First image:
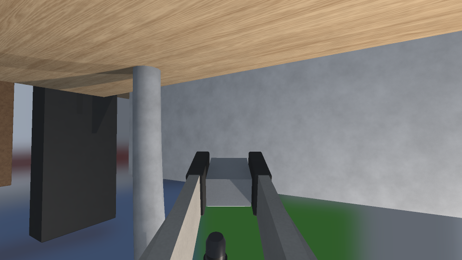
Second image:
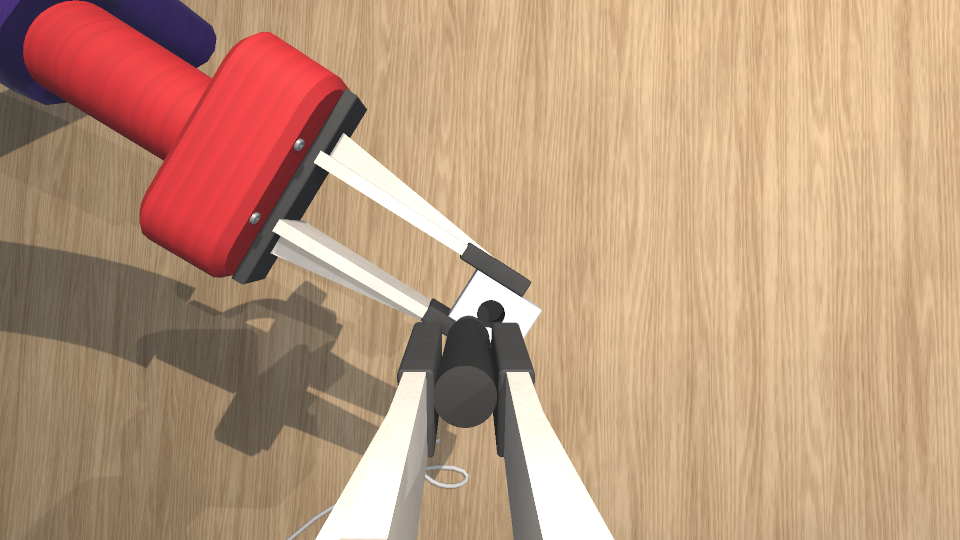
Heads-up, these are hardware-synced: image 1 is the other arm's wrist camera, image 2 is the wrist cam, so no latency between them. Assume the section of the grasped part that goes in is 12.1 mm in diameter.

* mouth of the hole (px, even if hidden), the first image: (227,192)
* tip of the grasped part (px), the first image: (215,236)
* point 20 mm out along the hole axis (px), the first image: (226,222)
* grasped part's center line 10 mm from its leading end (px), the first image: (215,251)
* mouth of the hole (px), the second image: (491,313)
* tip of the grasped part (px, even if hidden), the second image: (468,329)
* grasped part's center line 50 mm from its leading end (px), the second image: (466,372)
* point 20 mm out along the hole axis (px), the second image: (493,322)
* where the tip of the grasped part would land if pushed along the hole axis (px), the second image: (468,317)
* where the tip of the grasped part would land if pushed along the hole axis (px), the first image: (215,199)
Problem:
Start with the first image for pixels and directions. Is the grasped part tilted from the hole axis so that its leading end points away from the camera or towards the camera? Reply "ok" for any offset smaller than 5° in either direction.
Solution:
ok
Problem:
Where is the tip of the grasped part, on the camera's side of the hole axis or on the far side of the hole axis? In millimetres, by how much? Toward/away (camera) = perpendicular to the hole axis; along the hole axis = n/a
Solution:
camera's side, 7.1 mm
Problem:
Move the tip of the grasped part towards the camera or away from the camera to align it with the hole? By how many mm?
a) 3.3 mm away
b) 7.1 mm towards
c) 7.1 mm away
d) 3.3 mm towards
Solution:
c
